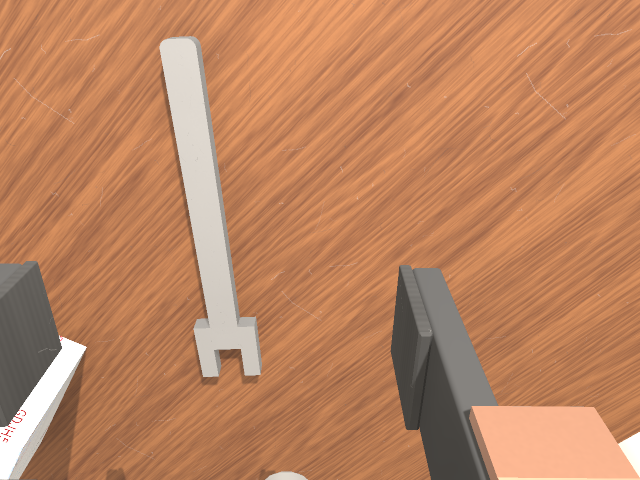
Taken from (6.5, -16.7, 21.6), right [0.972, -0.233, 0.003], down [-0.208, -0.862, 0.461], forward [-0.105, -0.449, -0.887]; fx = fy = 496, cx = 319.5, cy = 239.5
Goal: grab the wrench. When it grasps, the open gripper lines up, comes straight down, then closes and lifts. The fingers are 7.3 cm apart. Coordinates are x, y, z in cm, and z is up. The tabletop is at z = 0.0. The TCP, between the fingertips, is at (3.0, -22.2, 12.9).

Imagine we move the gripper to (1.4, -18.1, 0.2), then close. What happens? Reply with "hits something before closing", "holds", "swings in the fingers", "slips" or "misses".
holds
